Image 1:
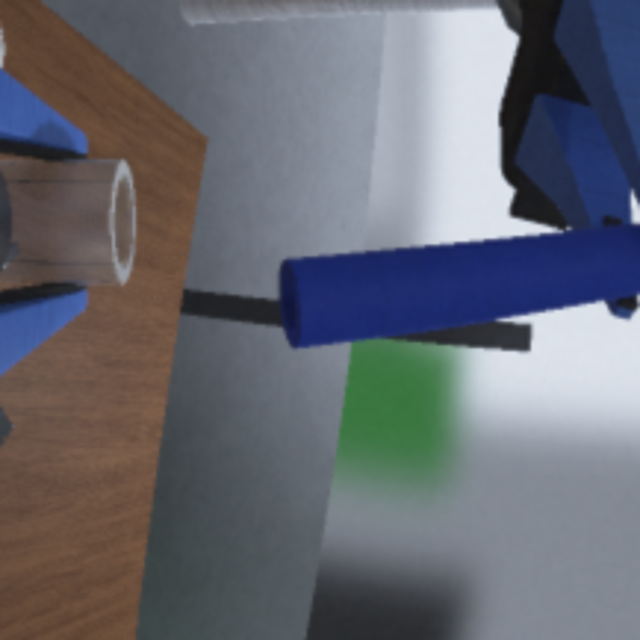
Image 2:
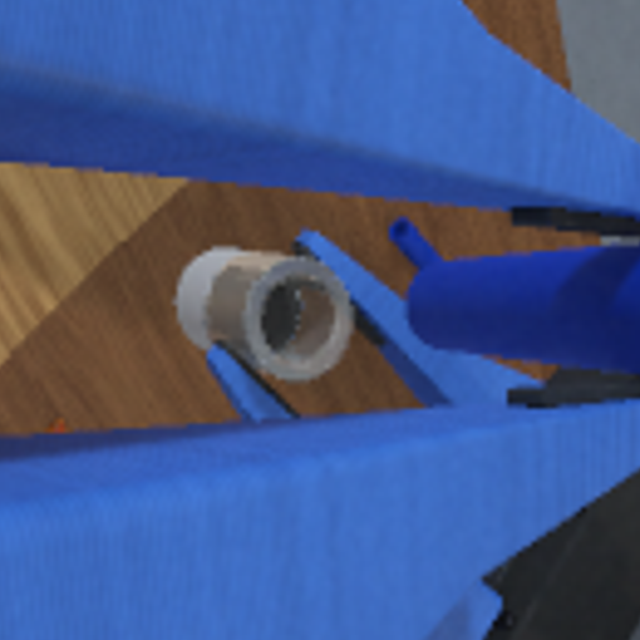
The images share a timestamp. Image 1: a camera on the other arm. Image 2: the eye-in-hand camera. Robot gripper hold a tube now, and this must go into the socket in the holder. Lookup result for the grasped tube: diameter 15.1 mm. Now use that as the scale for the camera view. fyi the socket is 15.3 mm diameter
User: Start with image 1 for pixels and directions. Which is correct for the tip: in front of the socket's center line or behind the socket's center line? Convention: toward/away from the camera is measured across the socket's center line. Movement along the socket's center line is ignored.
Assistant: in front
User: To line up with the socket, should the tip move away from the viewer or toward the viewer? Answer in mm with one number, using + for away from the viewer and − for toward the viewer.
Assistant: 8
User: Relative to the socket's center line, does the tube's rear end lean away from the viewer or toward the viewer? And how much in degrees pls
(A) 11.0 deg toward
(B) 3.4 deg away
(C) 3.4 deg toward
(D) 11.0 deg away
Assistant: D
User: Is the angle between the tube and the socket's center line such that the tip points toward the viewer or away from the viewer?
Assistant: toward
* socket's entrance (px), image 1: (124, 221)
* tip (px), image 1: (289, 304)
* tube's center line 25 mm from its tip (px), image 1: (425, 288)
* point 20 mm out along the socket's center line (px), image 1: (234, 221)
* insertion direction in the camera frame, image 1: [-1.00, 0.00, 0.00]
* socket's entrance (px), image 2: (300, 319)
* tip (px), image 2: (446, 305)
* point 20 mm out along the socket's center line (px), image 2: (343, 329)
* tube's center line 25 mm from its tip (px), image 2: (497, 306)
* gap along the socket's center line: 29 mm
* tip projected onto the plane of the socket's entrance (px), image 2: (373, 293)
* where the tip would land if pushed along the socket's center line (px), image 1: (114, 302)
